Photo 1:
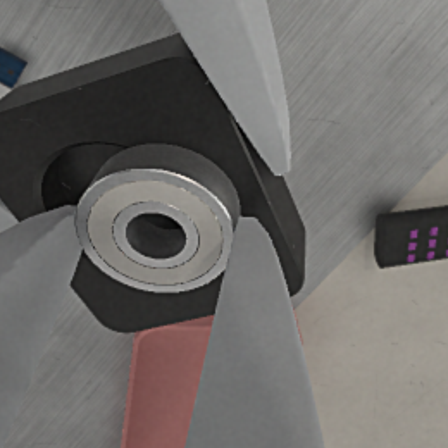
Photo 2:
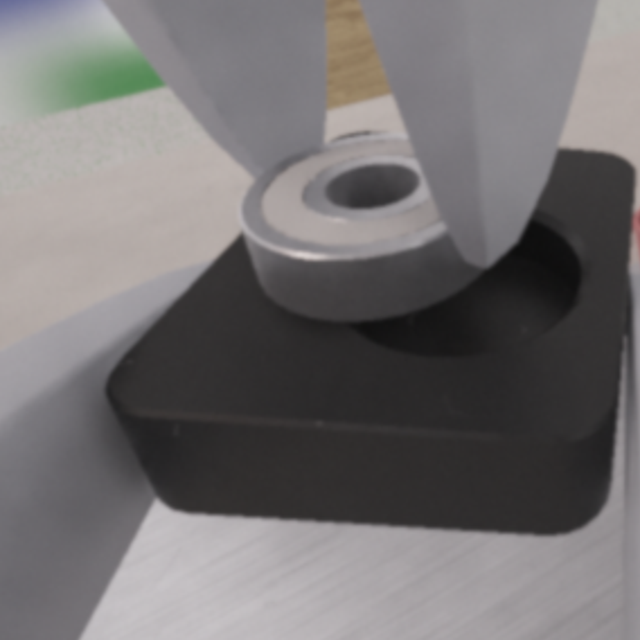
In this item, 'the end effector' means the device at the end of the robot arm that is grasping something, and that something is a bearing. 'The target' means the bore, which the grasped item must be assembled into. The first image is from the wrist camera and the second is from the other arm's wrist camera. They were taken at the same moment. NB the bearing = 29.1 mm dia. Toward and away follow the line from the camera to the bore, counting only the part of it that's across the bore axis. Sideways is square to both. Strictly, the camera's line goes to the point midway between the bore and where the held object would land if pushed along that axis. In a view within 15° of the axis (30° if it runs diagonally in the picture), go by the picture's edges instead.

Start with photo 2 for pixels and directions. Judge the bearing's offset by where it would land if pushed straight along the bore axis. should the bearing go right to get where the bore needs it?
yes

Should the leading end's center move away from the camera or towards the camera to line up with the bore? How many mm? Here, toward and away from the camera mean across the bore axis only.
towards, 6.0 mm

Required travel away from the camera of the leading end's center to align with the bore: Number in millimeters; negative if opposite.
-6.0
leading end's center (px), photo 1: (167, 207)
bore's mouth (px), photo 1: (113, 210)
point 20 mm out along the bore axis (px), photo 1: (72, 281)
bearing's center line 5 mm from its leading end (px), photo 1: (161, 223)
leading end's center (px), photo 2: (385, 243)
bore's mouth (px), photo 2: (468, 266)
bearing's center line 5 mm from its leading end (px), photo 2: (378, 212)
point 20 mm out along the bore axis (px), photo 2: (457, 127)
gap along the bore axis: 0.9 mm
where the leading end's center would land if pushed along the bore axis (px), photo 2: (386, 249)
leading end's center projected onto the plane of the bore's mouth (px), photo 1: (168, 205)
